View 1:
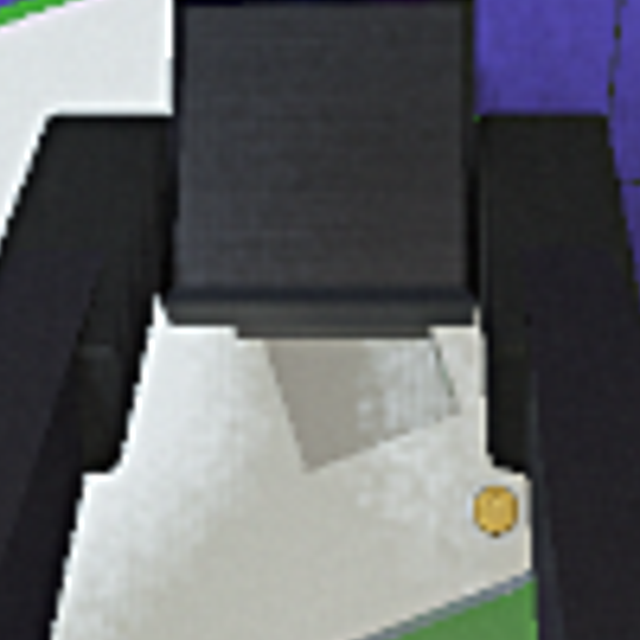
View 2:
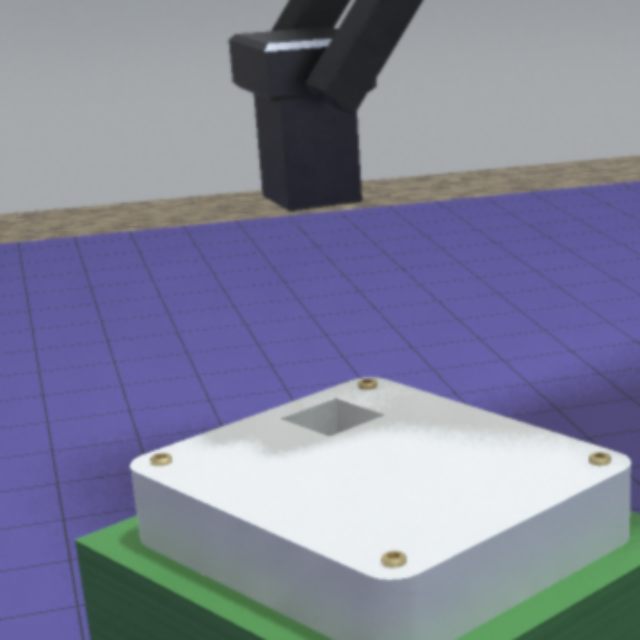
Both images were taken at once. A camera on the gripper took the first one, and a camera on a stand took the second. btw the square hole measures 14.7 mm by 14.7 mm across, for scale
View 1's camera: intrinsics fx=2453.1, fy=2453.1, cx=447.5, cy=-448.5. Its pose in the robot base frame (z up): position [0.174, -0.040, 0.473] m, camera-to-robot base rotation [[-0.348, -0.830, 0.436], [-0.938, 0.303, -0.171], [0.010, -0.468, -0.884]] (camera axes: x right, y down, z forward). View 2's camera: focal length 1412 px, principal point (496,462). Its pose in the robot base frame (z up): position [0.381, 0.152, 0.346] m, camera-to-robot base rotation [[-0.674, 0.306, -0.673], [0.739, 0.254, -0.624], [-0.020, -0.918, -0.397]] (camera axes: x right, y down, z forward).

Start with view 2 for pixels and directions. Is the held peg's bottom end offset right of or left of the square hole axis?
left

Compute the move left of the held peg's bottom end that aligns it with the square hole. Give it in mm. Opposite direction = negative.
-1.0

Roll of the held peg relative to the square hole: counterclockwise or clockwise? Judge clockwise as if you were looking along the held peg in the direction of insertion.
clockwise

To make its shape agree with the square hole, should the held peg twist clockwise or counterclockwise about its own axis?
counterclockwise
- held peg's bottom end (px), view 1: (335,241)
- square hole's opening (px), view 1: (357,362)
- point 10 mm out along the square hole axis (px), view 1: (354,342)
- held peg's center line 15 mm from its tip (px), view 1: (329,193)
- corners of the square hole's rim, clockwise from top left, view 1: (253,312), (406,255), (462,413), (306,473)
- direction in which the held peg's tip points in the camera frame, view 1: [-0.01, 0.47, 0.88]
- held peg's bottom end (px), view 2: (311,199)
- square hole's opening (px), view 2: (332,416)
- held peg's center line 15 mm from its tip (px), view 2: (306,117)
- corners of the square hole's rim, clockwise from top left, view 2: (280,418), (336,398), (385,414), (329,436)
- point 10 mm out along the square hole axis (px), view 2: (329,368)
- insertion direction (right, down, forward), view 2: [0.02, 0.92, 0.40]
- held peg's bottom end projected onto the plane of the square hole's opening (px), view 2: (327,419)
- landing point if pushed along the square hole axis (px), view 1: (350,347)

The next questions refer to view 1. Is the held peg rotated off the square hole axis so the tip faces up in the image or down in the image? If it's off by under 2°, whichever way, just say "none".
none
